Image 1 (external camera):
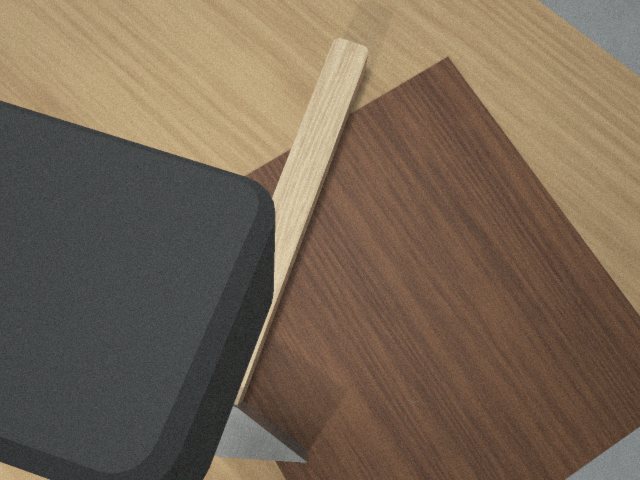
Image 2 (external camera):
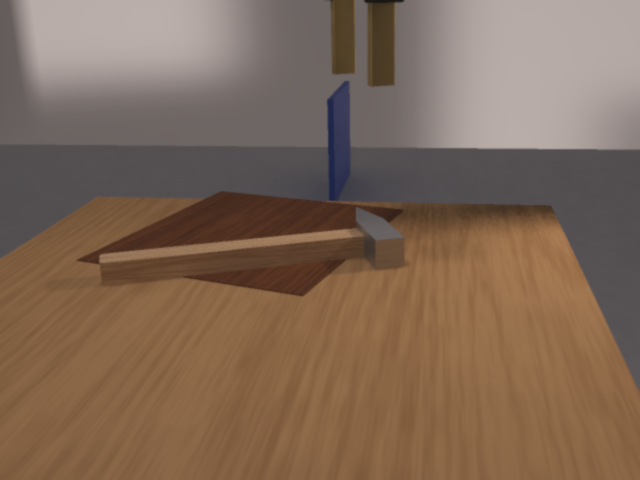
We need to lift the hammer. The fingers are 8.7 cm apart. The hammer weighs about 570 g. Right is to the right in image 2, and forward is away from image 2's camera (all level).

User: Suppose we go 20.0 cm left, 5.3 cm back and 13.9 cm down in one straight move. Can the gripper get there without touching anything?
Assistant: Yes.
